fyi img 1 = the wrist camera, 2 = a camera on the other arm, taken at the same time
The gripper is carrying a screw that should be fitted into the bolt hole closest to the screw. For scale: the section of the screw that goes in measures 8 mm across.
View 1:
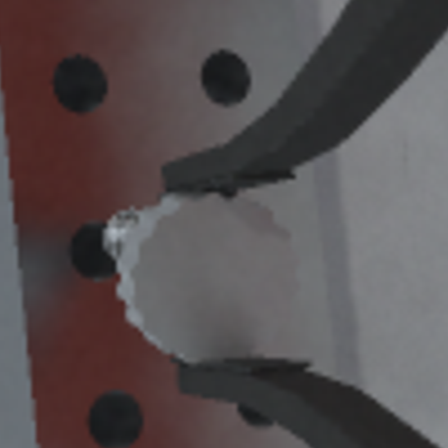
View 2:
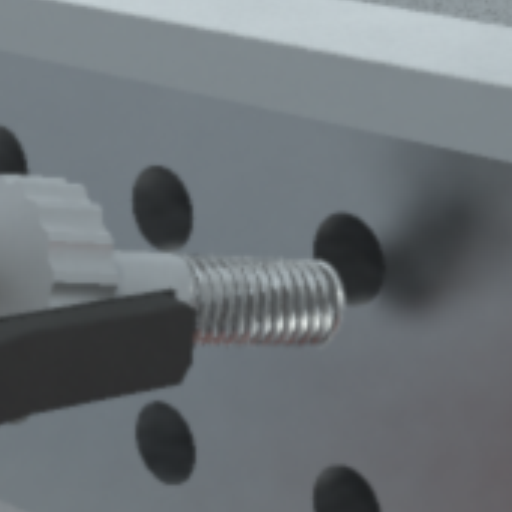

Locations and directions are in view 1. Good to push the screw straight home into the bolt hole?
Not yet. Swing the screw's back end 11 degrees toward the top of the picture and 13 degrees further from the camera, pivoting on its tip. Shift the screw 1.4 mm toward the bottom of the picture and 2.7 mm nearer to the camera. Then slide it straight in.
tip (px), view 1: (131, 236)
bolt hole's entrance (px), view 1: (97, 251)
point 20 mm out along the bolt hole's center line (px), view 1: (166, 241)
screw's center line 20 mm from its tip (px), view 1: (177, 260)
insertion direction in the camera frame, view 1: [-0.30, 0.07, 0.95]
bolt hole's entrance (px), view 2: (348, 259)
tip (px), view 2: (319, 304)
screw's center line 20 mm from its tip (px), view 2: (129, 297)
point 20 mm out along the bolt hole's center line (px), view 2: (189, 308)
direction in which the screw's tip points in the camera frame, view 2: [0.85, 0.06, 0.53]
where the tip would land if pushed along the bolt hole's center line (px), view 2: (360, 291)
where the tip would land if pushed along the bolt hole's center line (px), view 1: (113, 239)
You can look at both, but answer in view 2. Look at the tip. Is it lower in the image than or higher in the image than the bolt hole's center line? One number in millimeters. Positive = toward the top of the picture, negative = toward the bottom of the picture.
-3.1
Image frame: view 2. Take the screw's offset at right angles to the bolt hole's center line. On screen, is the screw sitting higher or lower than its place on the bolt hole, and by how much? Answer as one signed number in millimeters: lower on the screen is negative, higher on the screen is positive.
-3.1 mm
